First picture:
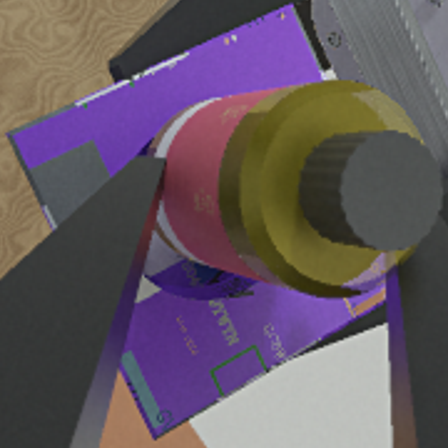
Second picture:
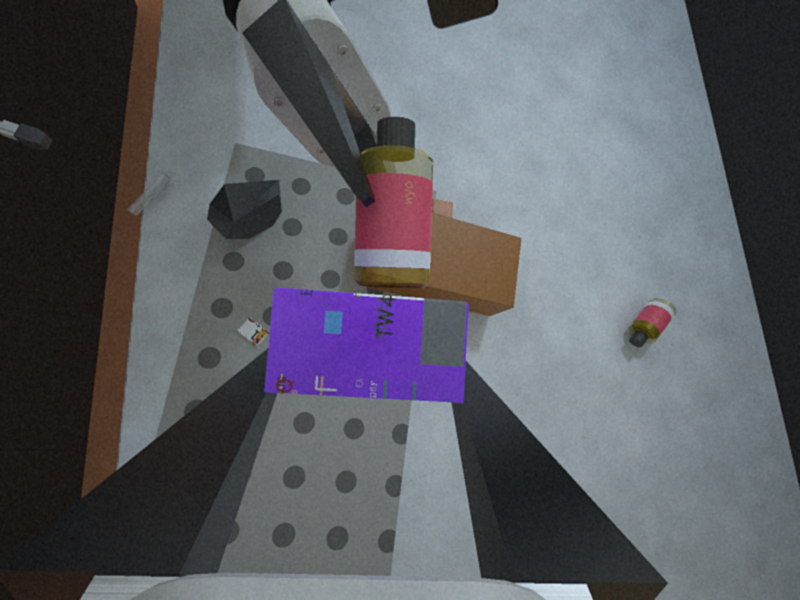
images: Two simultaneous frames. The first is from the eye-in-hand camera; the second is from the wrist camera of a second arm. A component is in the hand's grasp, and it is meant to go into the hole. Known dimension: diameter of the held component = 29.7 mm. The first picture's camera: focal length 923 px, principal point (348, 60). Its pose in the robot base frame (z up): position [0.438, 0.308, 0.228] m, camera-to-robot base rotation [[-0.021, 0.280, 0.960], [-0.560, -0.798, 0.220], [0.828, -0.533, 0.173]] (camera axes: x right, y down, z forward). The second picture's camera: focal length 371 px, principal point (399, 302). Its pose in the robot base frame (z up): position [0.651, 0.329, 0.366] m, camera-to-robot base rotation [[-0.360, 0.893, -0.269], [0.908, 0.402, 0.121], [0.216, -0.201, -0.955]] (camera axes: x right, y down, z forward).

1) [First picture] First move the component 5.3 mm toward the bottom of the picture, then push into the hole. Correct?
Not yet. Swing the component's tail end 9 deg to the left, pivoting on its leading end. Then make that move, and slide it straight in.
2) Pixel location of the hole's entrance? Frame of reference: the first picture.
(210, 207)
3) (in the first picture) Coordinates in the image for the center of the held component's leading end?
(218, 180)
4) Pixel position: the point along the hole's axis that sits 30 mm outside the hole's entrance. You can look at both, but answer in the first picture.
(247, 221)
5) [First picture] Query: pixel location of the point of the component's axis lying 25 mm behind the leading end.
(273, 183)
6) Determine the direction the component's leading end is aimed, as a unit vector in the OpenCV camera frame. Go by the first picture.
[-0.47, 0.09, 0.88]
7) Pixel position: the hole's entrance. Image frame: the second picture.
(378, 300)
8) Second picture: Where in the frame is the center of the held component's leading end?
(391, 286)
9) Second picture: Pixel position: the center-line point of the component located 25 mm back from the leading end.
(393, 222)
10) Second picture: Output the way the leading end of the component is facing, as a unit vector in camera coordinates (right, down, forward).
[-0.03, 1.00, 0.09]
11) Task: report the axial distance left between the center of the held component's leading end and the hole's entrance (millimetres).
6.0 mm
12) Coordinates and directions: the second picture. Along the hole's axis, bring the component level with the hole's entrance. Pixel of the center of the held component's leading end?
(390, 301)
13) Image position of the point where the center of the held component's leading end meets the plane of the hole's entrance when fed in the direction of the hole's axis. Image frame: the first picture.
(212, 179)
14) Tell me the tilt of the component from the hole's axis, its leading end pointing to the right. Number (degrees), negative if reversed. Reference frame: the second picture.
3
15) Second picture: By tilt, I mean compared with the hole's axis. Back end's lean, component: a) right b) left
b
